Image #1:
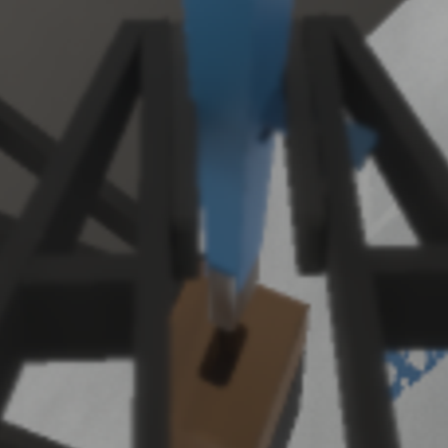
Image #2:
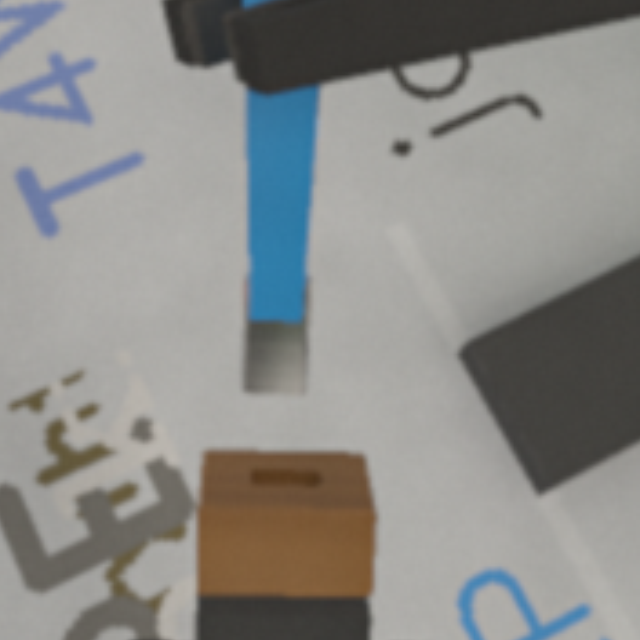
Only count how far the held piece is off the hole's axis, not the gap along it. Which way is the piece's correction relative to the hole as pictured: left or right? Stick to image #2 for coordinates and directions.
Right

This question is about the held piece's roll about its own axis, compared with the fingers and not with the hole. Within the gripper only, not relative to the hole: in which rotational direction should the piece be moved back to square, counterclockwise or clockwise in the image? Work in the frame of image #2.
Counterclockwise

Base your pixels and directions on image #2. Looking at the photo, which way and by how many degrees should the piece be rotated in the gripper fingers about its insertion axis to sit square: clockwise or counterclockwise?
counterclockwise, 29°

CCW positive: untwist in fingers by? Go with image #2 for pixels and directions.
+29°
